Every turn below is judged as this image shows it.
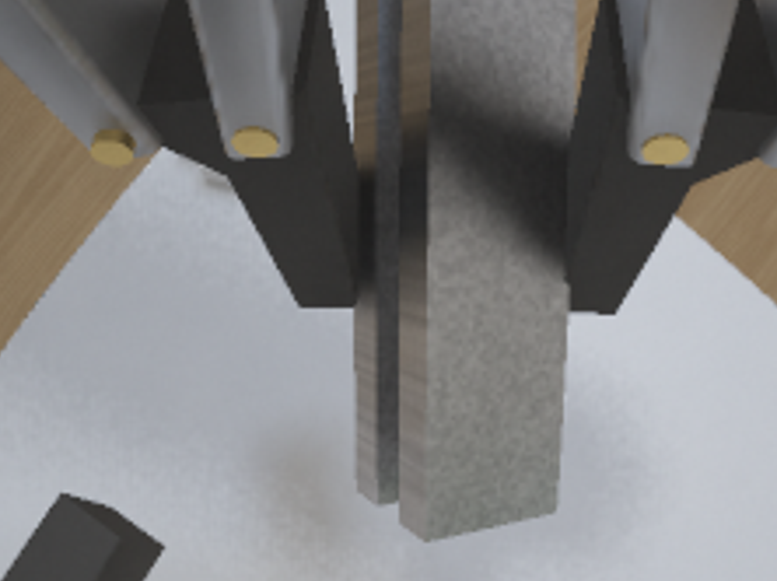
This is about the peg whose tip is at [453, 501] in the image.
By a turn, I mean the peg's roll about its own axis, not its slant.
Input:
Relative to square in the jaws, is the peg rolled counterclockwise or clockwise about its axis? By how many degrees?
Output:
31 deg counterclockwise
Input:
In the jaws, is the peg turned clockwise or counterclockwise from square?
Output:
Counterclockwise
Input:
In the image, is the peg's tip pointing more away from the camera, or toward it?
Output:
Away
